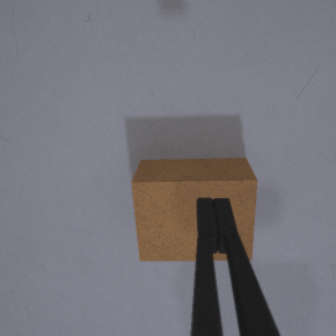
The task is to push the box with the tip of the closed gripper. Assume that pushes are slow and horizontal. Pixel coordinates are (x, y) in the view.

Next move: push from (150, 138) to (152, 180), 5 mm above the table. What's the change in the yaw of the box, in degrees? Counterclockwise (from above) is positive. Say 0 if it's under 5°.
16
